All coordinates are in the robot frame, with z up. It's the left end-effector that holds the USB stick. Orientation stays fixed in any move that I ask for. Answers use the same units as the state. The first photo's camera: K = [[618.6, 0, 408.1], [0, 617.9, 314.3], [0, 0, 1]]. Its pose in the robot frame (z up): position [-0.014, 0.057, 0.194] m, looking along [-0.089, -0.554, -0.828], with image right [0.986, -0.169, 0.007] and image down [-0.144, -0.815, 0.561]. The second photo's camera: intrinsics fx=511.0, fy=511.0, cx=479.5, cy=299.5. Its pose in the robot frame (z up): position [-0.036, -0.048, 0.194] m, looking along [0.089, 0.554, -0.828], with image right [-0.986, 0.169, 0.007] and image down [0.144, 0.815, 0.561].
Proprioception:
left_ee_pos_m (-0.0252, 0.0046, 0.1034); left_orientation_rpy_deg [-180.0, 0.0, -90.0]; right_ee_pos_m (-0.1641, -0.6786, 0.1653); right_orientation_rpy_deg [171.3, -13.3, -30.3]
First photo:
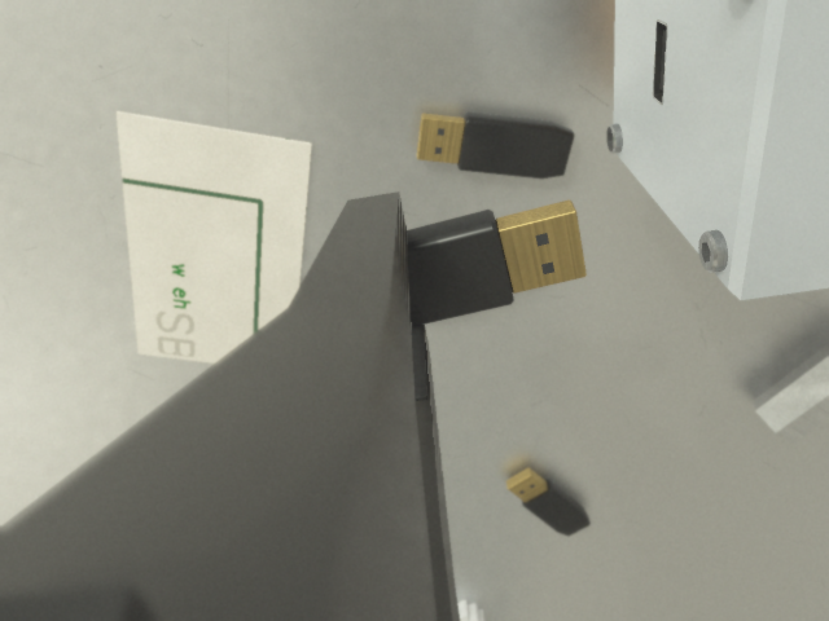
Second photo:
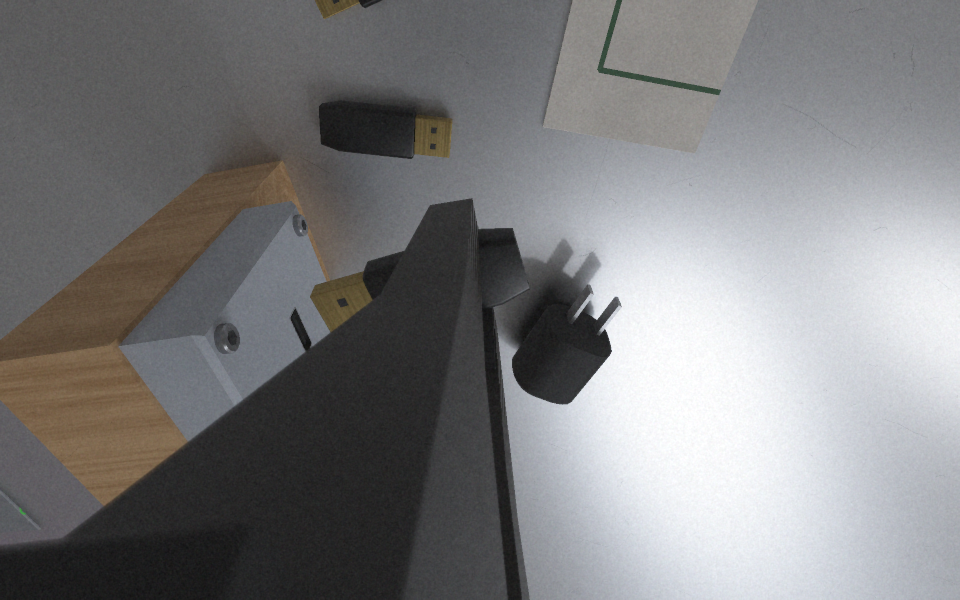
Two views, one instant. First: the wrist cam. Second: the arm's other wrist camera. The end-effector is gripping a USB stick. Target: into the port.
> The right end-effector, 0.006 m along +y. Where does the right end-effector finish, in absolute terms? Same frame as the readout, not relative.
(-0.1641, -0.6726, 0.1653)
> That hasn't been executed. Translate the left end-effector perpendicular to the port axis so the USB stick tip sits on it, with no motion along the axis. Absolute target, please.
(-0.0252, 0.0232, 0.0815)
